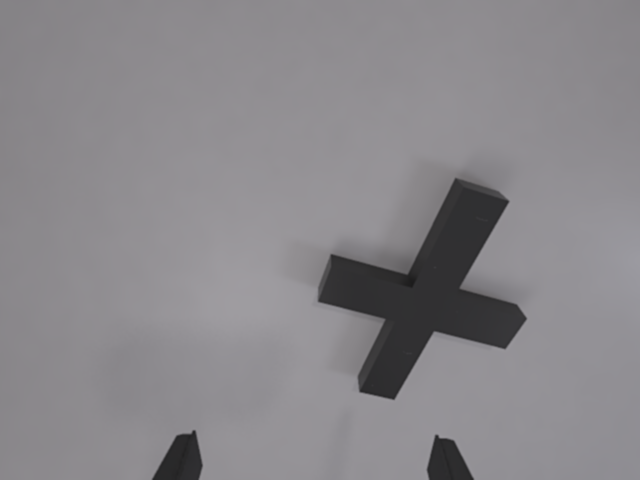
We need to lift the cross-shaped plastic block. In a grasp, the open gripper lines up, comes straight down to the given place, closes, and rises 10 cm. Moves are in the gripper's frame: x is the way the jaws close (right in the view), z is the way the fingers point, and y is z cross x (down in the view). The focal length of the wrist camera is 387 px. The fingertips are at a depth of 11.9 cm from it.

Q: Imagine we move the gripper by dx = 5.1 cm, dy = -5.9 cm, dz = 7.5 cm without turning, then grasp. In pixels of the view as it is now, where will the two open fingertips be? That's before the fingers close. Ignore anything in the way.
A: [358, 186] and [532, 189]

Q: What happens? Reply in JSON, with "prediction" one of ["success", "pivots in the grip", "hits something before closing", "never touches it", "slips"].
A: {"prediction": "success"}

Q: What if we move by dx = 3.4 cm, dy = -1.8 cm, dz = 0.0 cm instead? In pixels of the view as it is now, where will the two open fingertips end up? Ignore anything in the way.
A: [310, 410] and [558, 415]

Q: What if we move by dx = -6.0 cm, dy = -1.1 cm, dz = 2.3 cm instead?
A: [42, 361] and [247, 365]

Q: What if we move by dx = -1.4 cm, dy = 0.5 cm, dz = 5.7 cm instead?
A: [205, 332] and [365, 335]

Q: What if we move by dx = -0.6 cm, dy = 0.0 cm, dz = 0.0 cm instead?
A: [179, 447] and [410, 451]
